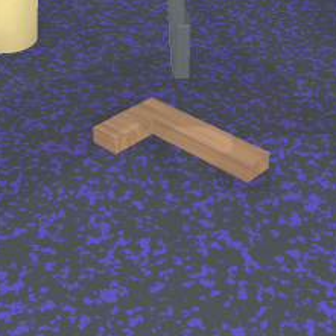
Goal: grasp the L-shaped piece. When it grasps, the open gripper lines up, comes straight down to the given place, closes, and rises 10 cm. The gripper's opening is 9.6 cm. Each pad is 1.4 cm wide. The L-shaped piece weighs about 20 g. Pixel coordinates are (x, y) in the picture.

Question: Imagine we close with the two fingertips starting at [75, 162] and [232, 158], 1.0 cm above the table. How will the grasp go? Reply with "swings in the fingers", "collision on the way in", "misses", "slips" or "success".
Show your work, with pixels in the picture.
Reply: Way in: a finger hits the L-shaped piece at [232, 149].
Answer: collision on the way in
